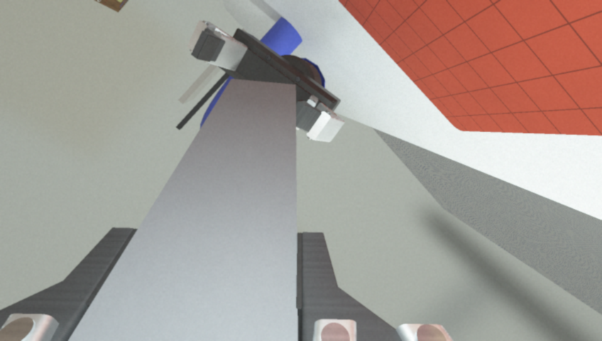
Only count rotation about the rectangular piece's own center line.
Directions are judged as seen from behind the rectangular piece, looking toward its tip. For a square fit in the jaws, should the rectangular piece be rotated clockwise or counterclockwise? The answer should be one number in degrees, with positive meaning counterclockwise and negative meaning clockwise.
4
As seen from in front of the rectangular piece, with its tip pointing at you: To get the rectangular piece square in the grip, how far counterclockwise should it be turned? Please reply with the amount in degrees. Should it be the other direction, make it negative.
-4
